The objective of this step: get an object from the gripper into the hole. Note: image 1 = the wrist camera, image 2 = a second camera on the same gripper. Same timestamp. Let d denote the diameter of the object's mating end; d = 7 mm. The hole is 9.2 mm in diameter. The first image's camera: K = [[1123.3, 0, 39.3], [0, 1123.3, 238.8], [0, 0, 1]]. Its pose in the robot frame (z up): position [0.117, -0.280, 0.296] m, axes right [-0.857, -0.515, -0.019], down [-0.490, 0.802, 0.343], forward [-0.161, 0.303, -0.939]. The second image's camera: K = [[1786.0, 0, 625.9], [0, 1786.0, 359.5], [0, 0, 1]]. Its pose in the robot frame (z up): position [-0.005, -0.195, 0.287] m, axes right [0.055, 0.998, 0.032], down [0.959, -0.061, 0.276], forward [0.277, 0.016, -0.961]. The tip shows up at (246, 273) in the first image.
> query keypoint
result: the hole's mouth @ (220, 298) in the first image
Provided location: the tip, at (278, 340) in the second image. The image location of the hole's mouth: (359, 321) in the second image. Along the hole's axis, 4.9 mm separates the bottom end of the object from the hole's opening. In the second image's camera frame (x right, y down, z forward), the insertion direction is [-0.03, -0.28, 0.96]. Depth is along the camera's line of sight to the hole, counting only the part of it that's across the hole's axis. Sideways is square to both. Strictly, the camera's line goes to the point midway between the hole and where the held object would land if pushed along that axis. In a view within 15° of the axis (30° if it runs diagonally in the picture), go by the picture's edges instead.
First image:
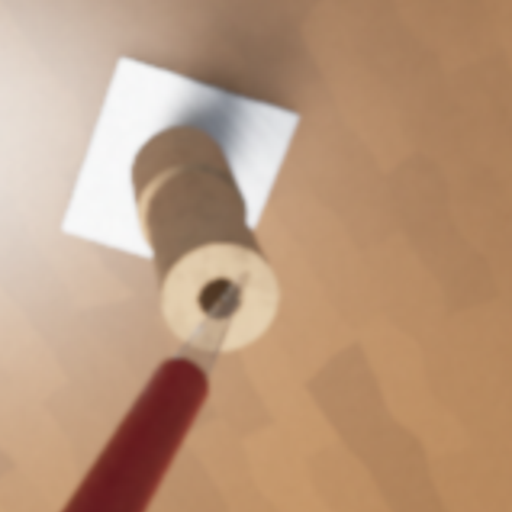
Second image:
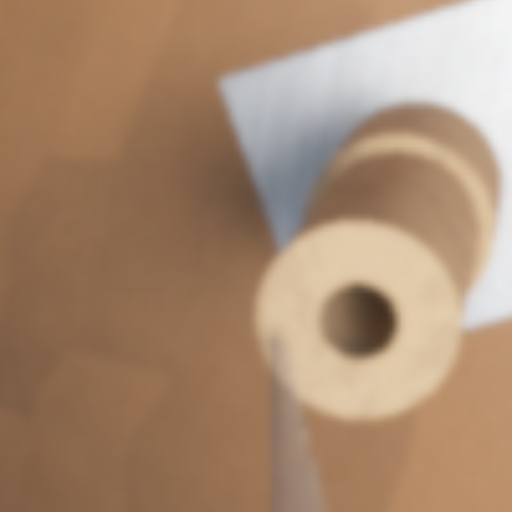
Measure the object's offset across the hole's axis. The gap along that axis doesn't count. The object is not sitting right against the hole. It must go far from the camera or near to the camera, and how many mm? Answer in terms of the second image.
Near to the camera, by 4.6 mm.
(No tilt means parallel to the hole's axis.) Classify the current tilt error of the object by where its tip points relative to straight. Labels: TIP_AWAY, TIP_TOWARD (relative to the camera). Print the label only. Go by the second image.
TIP_TOWARD
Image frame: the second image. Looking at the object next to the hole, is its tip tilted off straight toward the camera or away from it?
Its tip is tilted off toward the camera.
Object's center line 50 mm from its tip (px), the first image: (180, 384)
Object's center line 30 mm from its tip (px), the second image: (296, 504)
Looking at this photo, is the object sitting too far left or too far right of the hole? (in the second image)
It's sitting too far left.
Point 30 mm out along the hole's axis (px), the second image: (324, 400)
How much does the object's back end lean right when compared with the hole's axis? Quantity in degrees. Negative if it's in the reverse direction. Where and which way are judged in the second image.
17.6
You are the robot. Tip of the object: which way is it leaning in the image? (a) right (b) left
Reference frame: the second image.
b
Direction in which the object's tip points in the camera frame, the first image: [0.36, -0.31, 0.88]
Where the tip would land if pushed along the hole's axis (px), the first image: (242, 264)
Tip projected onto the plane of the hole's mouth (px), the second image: (285, 328)
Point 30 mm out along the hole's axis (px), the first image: (242, 366)
